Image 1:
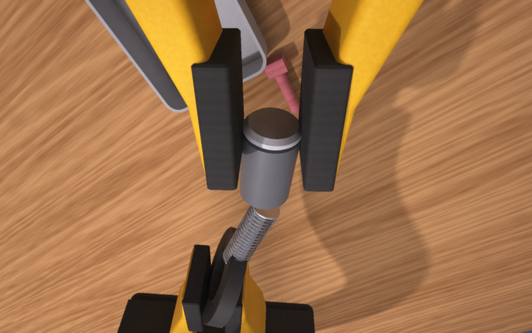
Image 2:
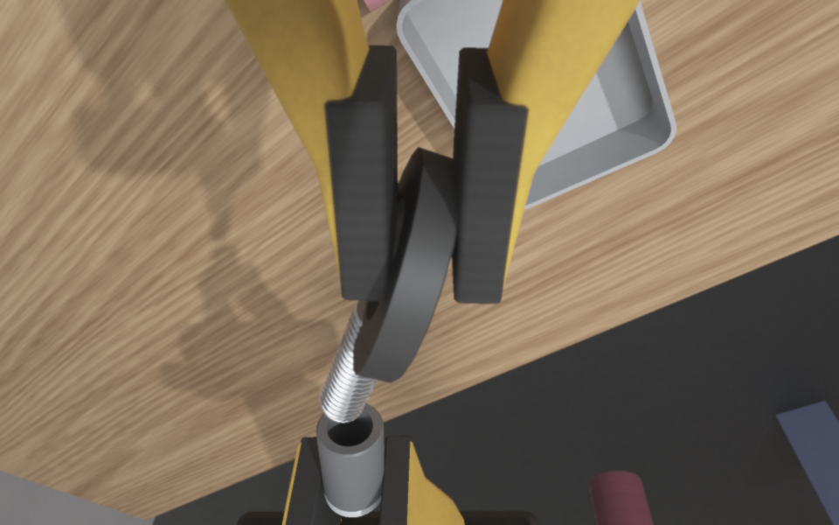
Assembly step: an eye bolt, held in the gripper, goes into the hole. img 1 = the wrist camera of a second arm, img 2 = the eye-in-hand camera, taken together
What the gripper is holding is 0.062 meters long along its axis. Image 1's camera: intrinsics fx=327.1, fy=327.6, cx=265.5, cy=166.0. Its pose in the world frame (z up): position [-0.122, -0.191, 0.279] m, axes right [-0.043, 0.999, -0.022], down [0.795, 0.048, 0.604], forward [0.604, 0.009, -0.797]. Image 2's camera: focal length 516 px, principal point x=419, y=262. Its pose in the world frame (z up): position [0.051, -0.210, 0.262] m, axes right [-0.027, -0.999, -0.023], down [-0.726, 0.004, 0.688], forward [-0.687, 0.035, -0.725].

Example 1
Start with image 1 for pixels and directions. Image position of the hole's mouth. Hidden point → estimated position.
x=264, y=190
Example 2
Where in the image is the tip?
x=266, y=206
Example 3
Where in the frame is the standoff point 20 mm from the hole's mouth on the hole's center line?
x=259, y=227
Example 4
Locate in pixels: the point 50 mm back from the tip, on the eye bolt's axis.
x=218, y=283
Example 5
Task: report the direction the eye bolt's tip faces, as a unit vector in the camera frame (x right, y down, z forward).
[0.39, -0.71, -0.59]
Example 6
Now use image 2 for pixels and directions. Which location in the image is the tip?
x=341, y=403
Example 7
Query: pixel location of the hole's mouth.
x=350, y=426
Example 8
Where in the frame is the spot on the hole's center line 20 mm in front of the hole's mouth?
x=345, y=364
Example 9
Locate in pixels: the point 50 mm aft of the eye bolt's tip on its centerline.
x=416, y=232
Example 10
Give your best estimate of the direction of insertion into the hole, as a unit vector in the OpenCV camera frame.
[-0.03, 0.81, 0.58]
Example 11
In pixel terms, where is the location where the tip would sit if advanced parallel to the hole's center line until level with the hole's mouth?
x=343, y=425
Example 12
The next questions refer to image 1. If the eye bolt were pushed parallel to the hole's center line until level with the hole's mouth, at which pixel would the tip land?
x=269, y=190
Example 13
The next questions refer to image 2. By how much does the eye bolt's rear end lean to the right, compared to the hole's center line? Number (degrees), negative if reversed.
16
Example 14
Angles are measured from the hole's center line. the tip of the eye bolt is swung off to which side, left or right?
left
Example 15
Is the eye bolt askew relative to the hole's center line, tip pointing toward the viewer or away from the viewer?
Away
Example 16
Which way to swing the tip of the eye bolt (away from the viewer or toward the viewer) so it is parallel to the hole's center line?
Toward
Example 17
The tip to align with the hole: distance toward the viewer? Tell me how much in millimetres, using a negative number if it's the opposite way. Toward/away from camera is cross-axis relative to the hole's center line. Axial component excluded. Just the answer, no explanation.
0.4
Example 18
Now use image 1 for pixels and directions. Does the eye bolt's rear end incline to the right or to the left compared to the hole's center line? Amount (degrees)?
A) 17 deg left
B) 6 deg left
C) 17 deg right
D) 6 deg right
A
